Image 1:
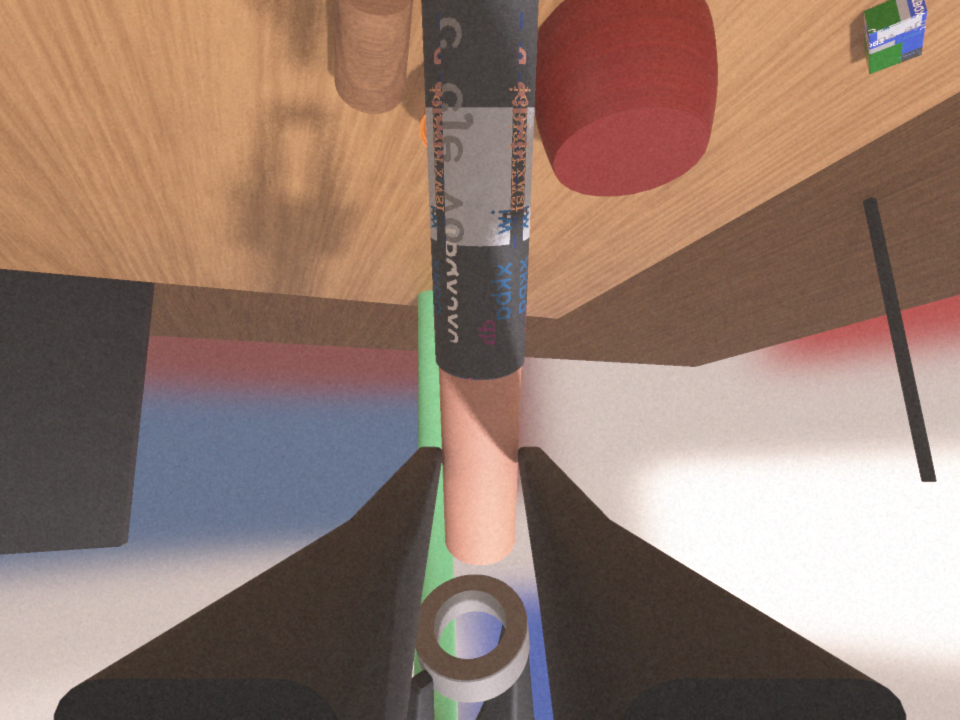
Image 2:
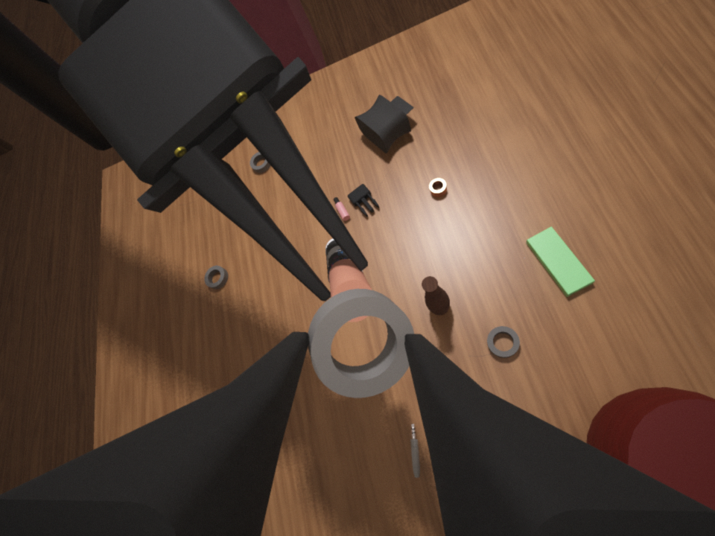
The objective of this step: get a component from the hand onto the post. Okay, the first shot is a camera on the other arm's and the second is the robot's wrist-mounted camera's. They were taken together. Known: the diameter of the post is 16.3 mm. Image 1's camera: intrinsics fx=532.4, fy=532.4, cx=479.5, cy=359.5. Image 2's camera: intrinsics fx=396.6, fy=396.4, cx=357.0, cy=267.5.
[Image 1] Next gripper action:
Swing the component's tail end 5.5 degrees left and 5.0 degrees to the near side, pivoting on its leading end. Shift the component 2.5 mm right and 1.2 mm to the near side. Then guide it straight on.
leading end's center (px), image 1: x=470, y=622
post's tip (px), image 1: x=480, y=537
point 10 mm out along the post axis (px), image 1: x=480, y=569
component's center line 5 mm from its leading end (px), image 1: x=472, y=634
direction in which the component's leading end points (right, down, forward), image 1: [-0.10, -0.86, -0.51]
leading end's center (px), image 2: x=357, y=336
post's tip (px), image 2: x=353, y=301
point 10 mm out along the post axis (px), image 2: x=355, y=309
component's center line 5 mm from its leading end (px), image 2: x=361, y=342
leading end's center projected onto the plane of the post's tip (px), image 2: x=350, y=307
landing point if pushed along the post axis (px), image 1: x=469, y=534
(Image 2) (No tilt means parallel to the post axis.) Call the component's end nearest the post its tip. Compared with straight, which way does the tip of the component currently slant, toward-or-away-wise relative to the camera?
Toward the camera
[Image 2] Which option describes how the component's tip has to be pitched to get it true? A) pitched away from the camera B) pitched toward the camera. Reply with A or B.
A
